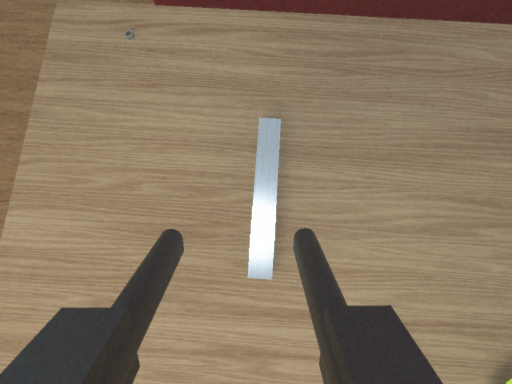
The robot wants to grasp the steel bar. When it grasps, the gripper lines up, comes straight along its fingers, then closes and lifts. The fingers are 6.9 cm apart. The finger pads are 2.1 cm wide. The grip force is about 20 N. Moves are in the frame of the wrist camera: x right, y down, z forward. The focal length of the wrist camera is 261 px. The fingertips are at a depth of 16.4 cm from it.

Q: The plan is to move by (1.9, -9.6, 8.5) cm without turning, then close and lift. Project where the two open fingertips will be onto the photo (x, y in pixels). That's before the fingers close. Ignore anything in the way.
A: (228, 125) and (300, 125)

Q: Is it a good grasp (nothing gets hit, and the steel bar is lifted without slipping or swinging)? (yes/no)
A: no

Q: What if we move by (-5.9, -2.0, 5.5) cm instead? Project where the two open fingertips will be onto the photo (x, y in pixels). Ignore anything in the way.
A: (131, 207) and (213, 206)

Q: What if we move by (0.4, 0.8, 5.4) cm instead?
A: (206, 240) and (288, 239)

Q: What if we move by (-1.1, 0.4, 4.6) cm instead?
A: (185, 237) and (271, 236)

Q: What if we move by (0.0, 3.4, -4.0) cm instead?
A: (160, 330) and (305, 329)

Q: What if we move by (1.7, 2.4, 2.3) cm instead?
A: (216, 270) and (312, 270)

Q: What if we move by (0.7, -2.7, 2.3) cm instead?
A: (201, 199) and (297, 198)

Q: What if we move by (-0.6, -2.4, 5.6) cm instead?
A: (195, 201) and (277, 201)

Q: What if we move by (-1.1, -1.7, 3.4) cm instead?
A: (181, 211) and (272, 211)
